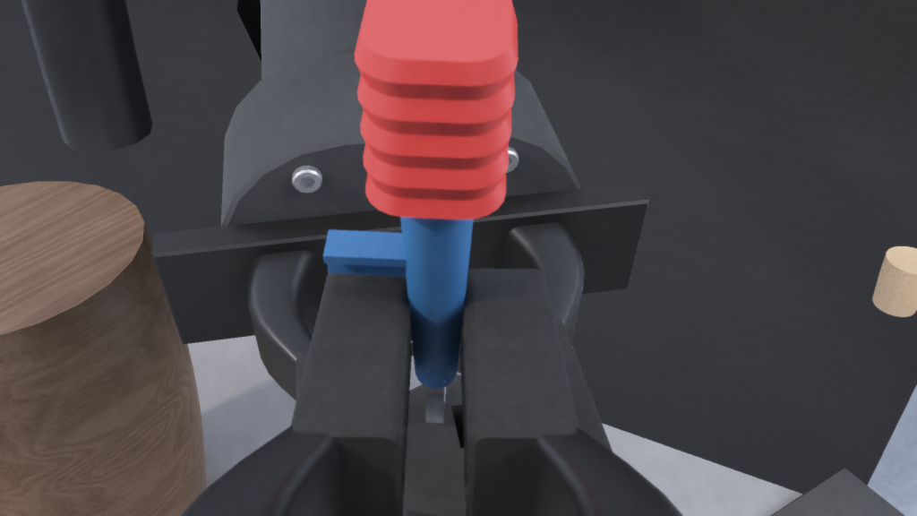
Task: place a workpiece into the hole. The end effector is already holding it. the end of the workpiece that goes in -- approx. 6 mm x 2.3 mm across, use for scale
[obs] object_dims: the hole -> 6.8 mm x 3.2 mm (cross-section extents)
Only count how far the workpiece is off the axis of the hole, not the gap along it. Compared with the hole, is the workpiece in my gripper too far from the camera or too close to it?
It's too far from the camera.
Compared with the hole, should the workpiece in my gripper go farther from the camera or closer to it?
It should go closer to the camera.
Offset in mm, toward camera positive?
-2.0 mm
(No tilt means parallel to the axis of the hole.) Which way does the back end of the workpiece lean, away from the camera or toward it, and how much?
Toward the camera, 4.5 degrees.
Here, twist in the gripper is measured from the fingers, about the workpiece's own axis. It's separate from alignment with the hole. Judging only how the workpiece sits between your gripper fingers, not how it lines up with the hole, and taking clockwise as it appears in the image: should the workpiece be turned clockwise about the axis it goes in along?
No
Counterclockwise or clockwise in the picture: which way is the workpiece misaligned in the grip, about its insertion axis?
clockwise
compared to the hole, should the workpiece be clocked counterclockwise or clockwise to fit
counterclockwise
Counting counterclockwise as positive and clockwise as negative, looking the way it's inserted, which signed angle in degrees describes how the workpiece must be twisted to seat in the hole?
12.8°
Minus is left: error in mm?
-4.2 mm
